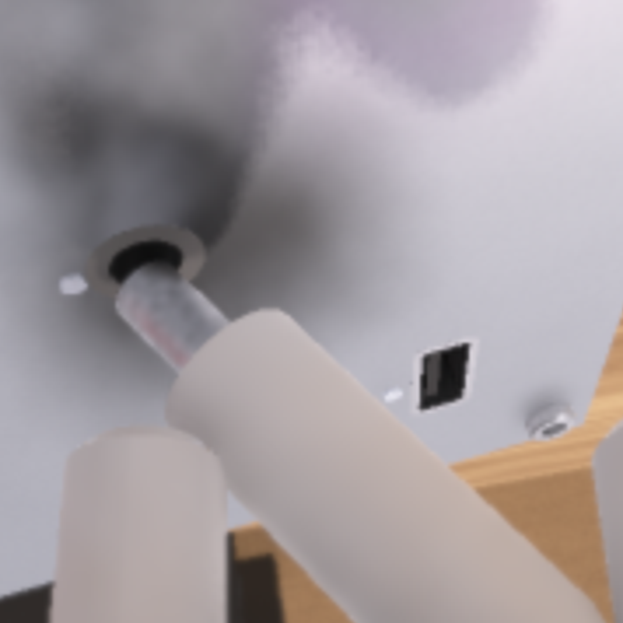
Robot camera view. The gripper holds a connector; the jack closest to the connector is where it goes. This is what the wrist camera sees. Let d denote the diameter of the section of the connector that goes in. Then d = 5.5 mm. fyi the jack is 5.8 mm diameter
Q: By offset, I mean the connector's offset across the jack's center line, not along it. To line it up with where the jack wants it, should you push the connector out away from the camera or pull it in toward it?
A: Pull in
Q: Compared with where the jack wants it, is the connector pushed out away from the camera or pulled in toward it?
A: Pushed out
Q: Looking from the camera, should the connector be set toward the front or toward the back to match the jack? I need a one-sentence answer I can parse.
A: It should be set toward the front.
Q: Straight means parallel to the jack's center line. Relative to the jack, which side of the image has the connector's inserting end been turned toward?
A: Left
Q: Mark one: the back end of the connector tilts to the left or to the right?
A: right
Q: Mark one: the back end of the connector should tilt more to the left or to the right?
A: left
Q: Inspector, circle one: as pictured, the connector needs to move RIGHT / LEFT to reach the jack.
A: Right
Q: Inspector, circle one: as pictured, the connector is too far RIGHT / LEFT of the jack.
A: Left
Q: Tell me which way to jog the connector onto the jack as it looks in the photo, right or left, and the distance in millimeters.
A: Right, 1 millimeter
